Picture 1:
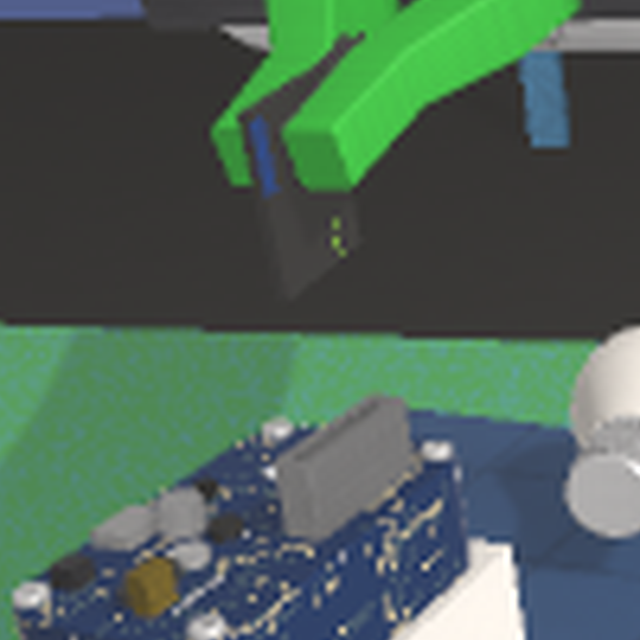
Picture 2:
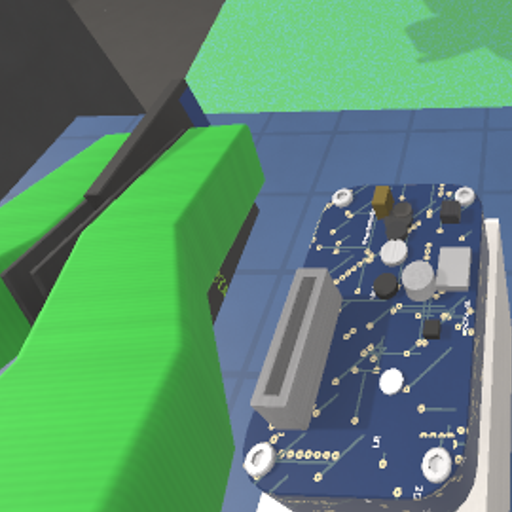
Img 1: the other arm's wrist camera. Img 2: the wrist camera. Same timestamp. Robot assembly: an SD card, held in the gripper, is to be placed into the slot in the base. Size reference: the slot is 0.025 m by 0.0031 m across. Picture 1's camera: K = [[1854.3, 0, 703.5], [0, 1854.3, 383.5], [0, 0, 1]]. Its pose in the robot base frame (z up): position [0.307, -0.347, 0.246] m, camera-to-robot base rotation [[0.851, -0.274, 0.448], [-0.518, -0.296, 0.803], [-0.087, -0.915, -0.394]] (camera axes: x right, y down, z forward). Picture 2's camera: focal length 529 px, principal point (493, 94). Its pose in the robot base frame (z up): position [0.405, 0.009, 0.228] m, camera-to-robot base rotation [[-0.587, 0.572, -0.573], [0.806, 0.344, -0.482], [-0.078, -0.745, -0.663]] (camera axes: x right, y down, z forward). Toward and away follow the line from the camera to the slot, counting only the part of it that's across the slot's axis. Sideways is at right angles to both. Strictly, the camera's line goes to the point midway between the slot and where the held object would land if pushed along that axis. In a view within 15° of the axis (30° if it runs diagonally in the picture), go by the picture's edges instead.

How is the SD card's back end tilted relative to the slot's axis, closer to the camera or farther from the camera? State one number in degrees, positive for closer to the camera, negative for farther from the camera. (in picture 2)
-4
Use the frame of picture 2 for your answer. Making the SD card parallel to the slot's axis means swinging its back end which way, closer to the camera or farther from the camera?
Closer
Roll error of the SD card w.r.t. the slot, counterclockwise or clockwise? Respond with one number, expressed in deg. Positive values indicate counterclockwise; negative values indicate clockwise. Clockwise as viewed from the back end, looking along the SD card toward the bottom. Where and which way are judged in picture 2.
+5
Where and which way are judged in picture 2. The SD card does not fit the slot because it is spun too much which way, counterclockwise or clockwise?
counterclockwise
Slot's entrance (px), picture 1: (340, 428)
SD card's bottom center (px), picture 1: (320, 272)
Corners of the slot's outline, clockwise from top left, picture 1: (288, 458), (374, 398), (389, 400), (304, 461)
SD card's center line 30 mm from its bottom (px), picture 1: (285, 99)
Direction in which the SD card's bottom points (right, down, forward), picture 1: [0.09, 0.88, 0.46]
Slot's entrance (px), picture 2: (291, 330)
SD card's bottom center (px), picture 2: (232, 265)
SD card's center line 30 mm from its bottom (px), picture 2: (146, 139)
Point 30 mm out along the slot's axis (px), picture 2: (235, 253)
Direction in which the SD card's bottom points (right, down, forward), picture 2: [0.10, 0.79, 0.61]
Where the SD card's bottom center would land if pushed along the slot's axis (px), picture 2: (286, 336)
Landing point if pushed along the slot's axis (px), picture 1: (348, 426)
